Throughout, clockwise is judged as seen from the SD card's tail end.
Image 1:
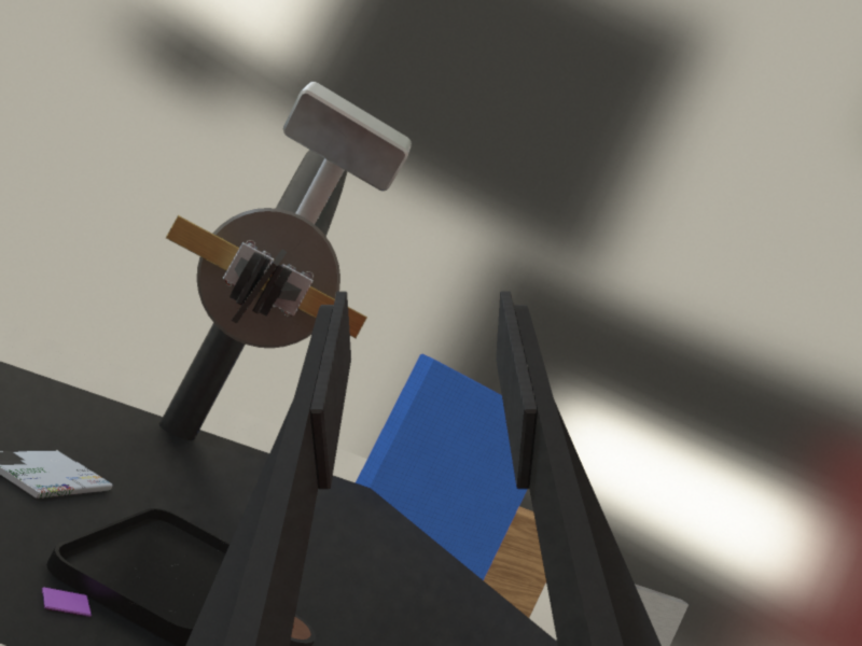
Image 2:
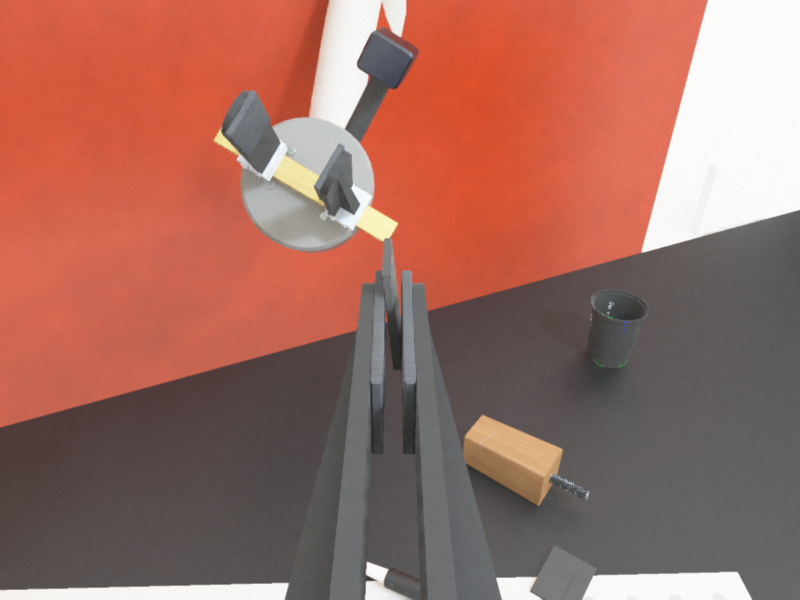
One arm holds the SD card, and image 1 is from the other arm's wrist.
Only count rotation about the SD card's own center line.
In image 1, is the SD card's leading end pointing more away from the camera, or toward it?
toward
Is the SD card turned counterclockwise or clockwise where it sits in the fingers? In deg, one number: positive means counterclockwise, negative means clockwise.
6
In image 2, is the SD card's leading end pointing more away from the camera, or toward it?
away
